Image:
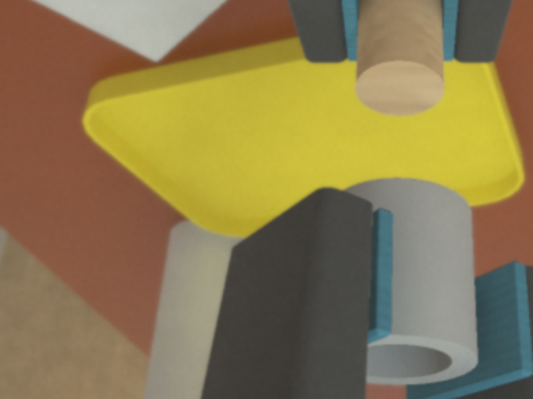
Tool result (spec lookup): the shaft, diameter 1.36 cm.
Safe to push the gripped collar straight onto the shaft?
Yes. It's lined up and straight, so guide it straight on.
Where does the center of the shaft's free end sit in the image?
(399, 89)
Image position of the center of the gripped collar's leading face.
(398, 214)
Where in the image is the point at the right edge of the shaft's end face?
(444, 90)
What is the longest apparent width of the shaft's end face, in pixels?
88 px
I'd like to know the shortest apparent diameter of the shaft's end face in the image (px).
55 px
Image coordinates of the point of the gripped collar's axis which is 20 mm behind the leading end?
(396, 353)
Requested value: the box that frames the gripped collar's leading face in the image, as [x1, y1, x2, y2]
[324, 176, 471, 246]
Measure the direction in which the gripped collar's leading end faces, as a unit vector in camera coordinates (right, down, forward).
[0.00, -0.88, 0.48]
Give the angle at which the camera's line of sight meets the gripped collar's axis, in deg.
62°
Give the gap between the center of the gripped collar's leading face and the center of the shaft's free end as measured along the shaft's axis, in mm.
21.8 mm
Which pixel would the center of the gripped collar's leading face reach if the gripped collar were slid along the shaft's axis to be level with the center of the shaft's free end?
(398, 89)
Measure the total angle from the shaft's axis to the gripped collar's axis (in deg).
0°
